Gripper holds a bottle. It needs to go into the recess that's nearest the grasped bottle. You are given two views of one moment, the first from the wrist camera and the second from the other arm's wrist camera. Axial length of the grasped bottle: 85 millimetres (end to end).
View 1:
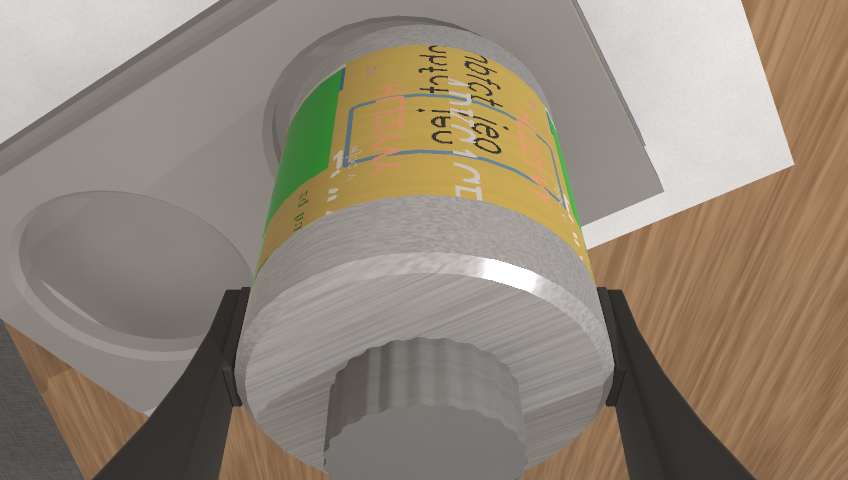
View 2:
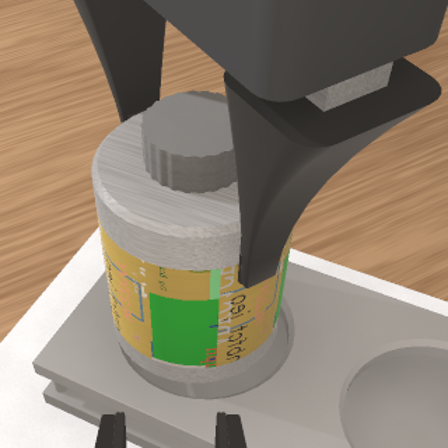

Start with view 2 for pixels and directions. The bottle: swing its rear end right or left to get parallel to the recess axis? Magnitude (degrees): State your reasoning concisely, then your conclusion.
Leading end at x=195, y=319
50 mm back along its center line: x=196, y=218
If it were straight, that would be at x=195, y=219
The difference has a component of 0.3 px right
At about 3.13 px/mm, that's 0.3 / 3.13 = 0.1 mm
Its rear end leans asin(0.1 / 50) = 0° that way
Answer: 0°
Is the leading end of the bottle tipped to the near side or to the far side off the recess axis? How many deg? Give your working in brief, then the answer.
Leading end at x=195, y=319
50 mm back along its center line: x=196, y=218
If it were straight, that would be at x=195, y=219
The difference has a component of 0.9 px to the far side
At about 2.16 px/mm, that's 0.9 / 2.16 = 0.4 mm
Its rear end leans asin(0.4 / 50) = 0° that way
Answer: 0°
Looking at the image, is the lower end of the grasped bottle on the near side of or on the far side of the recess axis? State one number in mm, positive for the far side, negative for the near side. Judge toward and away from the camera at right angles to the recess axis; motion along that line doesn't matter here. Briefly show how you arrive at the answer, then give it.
View 2: leading end at x=195, y=319, recess at x=205, y=324
View 1: leading end at x=421, y=143, recess at x=404, y=149
Let g be the gap along the axis, d the offset away from view 2's camera, and s the offset to the right in view 2
s ≈ -3.8 mm
In view 2 it looks 2.1 mm out along the axis: 0.63 g + 0.78 d + 0.01 s = 2.1
In view 1 it looks 4.0 mm across the axis (right is positive): 0.86 d - 0.51 s = 4.0
Solving: g = 0.4 mm, d = 2.4 mm
Answer: 2.4
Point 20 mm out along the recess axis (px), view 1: x=402, y=201
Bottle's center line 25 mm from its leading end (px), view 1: x=422, y=210
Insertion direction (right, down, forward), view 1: [0.00, -0.67, 0.75]
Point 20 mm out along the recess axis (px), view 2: x=206, y=289
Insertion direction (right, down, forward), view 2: [0.03, 0.57, 0.82]
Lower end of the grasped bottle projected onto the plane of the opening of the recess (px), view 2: x=195, y=319
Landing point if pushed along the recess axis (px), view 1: x=421, y=142
